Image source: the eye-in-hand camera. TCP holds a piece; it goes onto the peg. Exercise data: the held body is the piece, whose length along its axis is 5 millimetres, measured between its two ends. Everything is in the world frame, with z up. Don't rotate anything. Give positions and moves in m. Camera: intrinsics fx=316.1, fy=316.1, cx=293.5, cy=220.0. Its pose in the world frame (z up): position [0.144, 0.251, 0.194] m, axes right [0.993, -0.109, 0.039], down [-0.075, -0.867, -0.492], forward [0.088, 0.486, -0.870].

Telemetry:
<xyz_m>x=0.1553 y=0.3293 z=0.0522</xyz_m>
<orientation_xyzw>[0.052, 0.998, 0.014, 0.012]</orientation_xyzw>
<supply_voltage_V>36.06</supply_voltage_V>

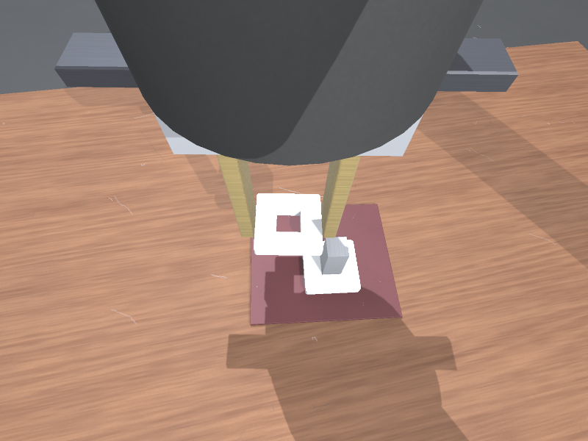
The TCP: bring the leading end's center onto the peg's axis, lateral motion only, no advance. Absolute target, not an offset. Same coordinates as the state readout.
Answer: x=0.1823 y=0.3212 z=0.0522
